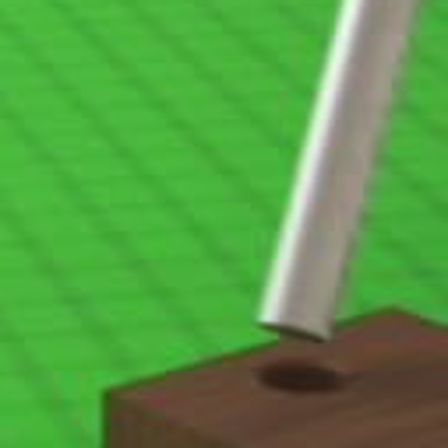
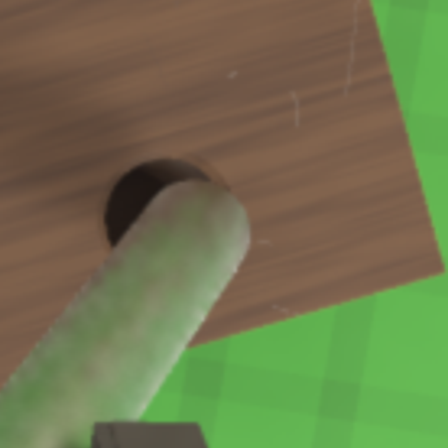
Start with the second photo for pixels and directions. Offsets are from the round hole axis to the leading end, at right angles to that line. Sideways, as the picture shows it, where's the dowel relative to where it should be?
Too far right
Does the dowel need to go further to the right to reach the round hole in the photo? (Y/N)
N
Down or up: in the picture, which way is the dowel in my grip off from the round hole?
down
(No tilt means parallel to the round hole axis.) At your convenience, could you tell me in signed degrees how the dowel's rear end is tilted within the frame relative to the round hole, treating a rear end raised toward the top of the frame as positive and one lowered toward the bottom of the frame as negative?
-20°
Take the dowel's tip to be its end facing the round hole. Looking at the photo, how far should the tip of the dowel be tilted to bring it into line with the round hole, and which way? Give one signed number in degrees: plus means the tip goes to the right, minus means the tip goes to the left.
-24°
